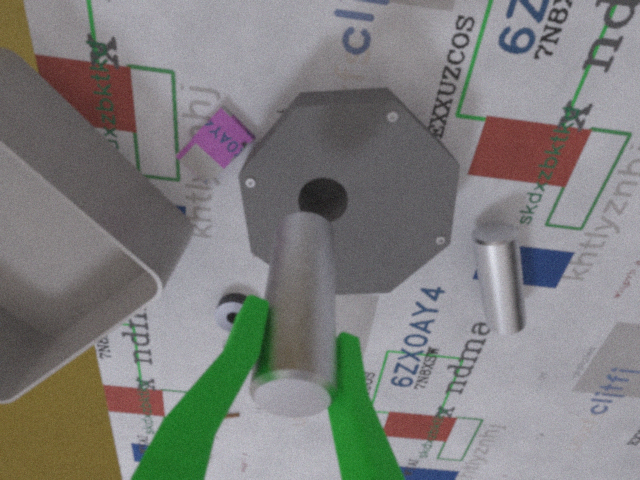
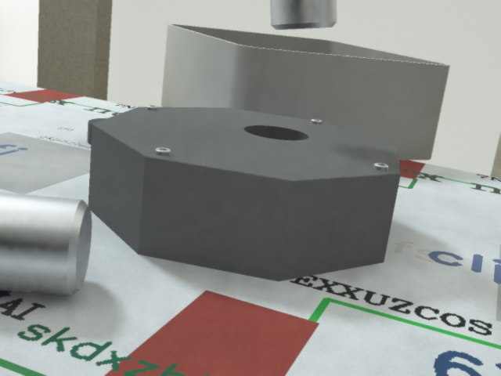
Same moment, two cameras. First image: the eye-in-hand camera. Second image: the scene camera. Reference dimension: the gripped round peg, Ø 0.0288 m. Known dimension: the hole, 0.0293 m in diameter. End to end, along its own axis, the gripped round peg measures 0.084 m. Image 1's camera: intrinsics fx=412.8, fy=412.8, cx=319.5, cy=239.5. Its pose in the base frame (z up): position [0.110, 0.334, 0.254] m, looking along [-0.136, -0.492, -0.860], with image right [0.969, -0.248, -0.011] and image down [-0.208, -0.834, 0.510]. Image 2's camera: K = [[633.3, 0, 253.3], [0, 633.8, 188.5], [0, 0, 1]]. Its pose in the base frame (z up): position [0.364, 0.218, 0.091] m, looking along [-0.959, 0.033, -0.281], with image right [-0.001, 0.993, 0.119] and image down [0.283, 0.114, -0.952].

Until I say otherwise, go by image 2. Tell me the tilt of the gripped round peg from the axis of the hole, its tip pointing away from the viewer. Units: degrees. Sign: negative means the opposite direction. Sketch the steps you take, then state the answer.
If it were straight, the gripped round peg would be seen about 88° from end-on
It's seen about 91° from end-on
Its back end leans 91 - 88 = 3° away from the viewer, so its tip points toward the viewer
Answer: -3
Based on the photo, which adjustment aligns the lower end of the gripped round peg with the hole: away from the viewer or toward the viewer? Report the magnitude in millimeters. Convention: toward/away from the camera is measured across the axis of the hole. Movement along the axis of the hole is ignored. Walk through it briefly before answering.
Image 2: tip at [303, 28], hole at [276, 132]
Image 1: tip at [305, 233], hole at [323, 201]
Let g be the gap along the axis, d the offset away from image 2's camera, and s the offset to the right in image 2
s ≈ 6.0 mm
In image 2 it looks 46.6 mm out along the axis: 0.98 g + 0.19 d = 46.6
In image 1 it looks -8.4 mm across the axis (right is positive): -0.98 d - 0.19 s = -8.4
Solving: g = 46.1 mm, d = 7.4 mm
Answer: Toward, 7.4 mm
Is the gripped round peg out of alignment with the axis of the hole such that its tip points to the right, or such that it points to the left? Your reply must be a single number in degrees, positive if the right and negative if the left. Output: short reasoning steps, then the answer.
Tip at [303, 28]
10 mm back along its center line: [303, 4]
If it were straight, that would be at [307, 4]
The difference has a component of 3.9 px to the left
At about 2.3 px/mm, that's 3.9 / 2.3 = 1.7 mm
Its back end leans asin(1.7 / 10) = 10° that way, so its tip points to the right
Answer: 10
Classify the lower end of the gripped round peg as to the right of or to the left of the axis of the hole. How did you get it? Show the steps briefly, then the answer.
Tip at [303, 28], hole at [276, 132]
Gap along the axis ≈ 46.1 mm
Pushed straight in, it lands at [289, 131]
Its miss has a component of 13.2 px to the right
Scale that way ≈ 2.2 px/mm
Offset = 13.2 / 2.2 = 6.0 mm
Answer: Right
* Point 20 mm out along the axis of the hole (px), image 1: [322, 217]
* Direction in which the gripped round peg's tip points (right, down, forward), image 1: [0.02, -0.65, 0.76]
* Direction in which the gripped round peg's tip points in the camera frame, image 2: [0.05, 0.97, 0.23]
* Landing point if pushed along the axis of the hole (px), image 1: [308, 193]
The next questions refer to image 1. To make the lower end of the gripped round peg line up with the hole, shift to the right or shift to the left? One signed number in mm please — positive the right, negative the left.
8.6
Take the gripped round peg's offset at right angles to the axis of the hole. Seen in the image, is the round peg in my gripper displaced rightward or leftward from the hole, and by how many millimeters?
Leftward, 8.6 mm
